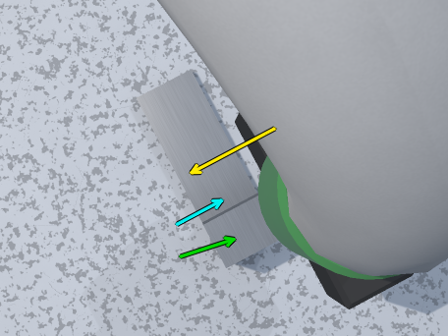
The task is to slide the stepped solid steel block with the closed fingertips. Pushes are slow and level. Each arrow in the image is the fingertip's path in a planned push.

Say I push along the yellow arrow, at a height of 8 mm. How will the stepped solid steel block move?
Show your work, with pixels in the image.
The push goes from [274, 128] to [191, 172].
In the image, it goes mostly left.
The center of mass is at [225, 199].
The push's line passes above the center of mass.
Pushing left, above the center of mass, turns it counterclockwise.
Answer: It slides, and turns counterclockwise by about 35° (seen from above).
